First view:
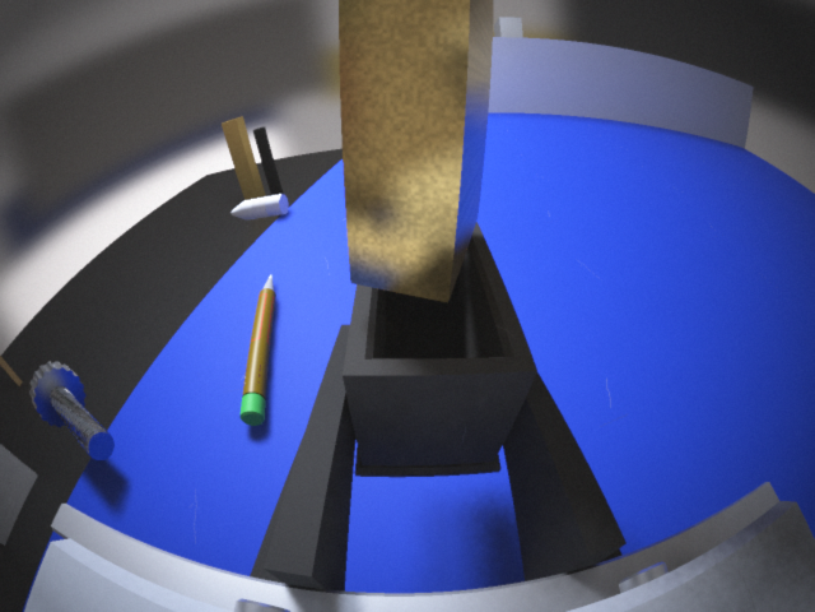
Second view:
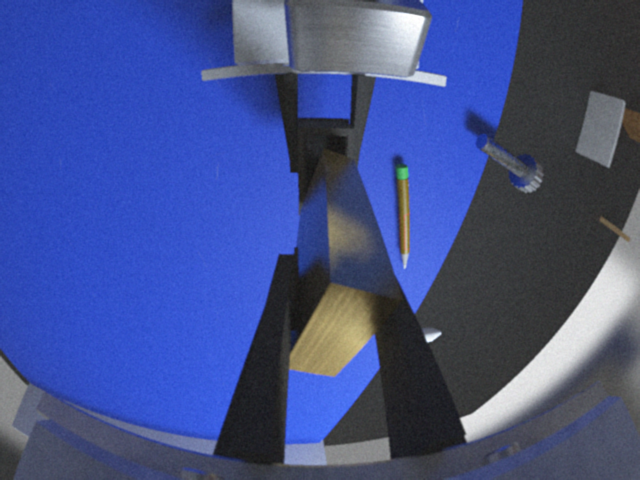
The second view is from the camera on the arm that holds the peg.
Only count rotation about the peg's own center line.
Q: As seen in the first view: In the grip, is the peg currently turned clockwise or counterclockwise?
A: Clockwise

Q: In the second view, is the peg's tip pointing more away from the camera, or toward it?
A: Away

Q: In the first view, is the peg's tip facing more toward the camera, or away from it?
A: Away
